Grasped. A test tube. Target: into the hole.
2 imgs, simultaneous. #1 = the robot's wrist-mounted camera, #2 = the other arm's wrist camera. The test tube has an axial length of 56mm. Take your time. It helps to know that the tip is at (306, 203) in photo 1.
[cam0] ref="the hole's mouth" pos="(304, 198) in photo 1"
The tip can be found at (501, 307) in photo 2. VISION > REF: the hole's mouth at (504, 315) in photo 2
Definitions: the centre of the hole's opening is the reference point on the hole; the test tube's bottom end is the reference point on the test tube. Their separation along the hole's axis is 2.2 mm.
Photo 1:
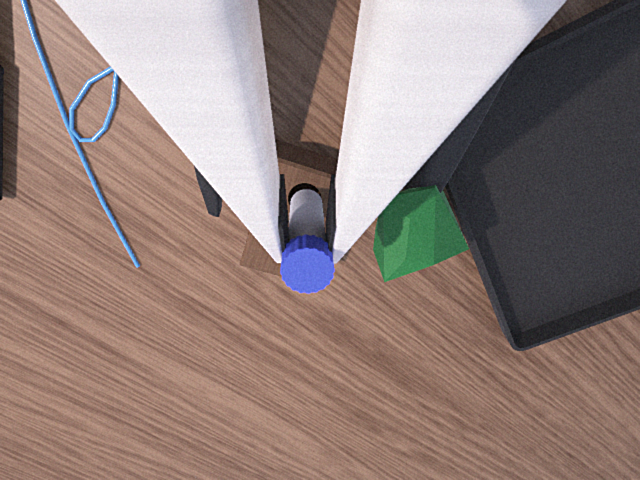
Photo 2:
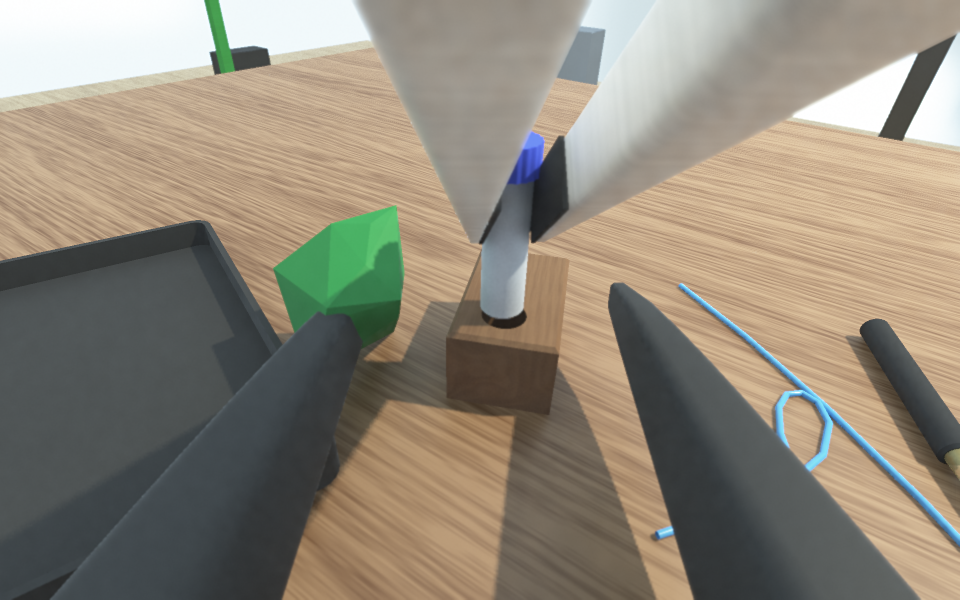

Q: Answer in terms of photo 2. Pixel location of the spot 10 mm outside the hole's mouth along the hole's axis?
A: (506, 290)
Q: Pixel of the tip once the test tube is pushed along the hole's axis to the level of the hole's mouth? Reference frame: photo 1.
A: (306, 201)
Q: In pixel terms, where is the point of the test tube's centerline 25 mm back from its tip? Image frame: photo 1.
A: (306, 228)
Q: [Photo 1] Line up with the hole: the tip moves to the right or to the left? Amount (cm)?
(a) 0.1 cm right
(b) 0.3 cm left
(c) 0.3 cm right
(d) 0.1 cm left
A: d
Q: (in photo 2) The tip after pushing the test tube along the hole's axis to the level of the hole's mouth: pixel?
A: (501, 312)
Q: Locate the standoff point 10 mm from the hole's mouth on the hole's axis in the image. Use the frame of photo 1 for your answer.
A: (304, 207)
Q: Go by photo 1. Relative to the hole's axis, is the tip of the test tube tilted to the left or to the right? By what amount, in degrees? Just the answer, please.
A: 1° left
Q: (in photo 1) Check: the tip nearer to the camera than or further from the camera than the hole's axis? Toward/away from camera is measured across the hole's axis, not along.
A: further
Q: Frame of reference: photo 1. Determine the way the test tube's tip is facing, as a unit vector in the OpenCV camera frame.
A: [-0.03, -0.48, 0.88]
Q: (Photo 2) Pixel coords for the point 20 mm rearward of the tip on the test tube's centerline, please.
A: (504, 255)
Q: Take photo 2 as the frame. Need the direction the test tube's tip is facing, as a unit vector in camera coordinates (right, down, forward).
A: [-0.03, 0.82, 0.58]
